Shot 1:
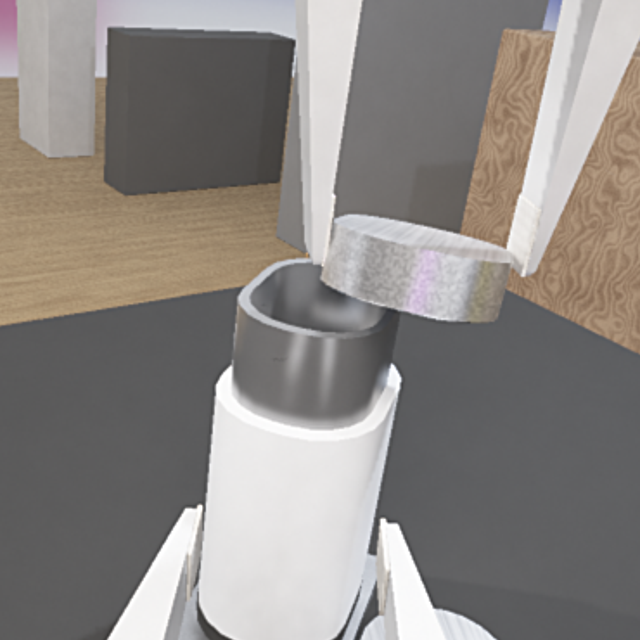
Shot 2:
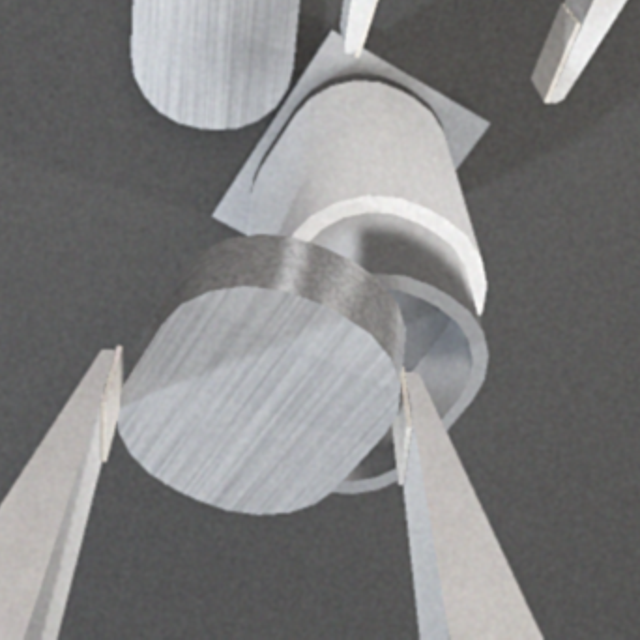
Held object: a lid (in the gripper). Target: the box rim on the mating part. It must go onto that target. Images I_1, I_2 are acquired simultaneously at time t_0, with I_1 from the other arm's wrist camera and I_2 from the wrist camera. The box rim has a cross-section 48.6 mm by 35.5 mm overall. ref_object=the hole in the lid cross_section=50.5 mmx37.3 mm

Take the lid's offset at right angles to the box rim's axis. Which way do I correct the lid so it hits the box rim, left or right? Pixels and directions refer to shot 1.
left
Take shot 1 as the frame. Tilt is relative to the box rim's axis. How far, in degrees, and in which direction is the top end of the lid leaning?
4° to the right
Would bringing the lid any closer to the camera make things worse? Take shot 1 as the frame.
Yes
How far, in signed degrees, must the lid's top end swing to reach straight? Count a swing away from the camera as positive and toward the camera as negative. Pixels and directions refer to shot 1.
-12°
